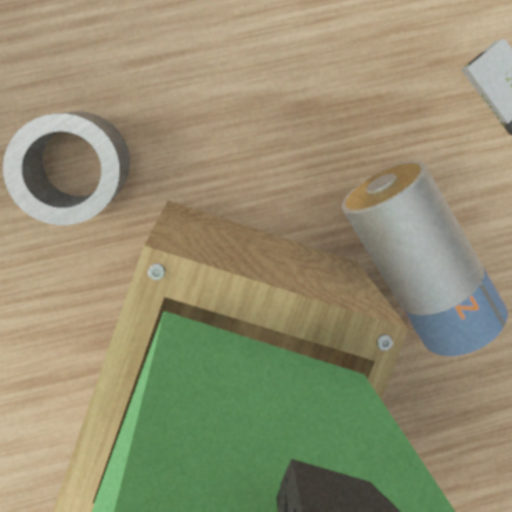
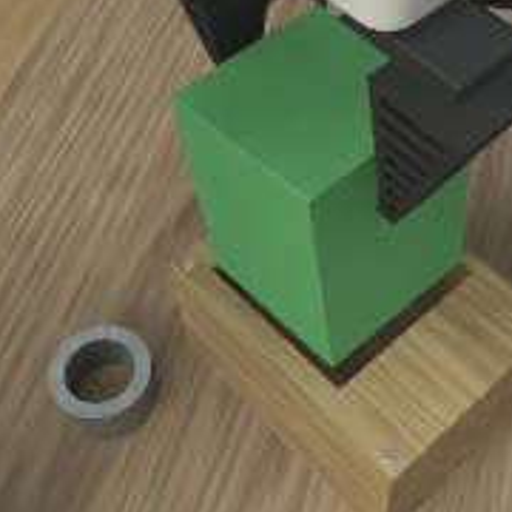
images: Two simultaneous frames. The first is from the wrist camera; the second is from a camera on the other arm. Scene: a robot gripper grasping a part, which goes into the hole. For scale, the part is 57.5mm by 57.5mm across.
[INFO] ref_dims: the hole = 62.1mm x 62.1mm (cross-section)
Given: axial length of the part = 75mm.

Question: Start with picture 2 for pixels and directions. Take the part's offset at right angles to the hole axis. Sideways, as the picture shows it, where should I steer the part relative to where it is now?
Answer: Further right
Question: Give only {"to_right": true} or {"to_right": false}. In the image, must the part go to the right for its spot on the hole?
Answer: {"to_right": true}
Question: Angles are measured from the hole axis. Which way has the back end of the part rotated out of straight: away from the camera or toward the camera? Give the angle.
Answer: Away from the camera, 4°
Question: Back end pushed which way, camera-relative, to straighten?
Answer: Toward the camera.
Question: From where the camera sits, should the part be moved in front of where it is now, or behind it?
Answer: behind
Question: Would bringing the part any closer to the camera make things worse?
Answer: Yes
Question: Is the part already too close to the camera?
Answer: Yes
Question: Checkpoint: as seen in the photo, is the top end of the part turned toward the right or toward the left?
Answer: left
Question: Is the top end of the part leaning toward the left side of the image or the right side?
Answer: Left side
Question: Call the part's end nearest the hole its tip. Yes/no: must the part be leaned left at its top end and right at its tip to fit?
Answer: no
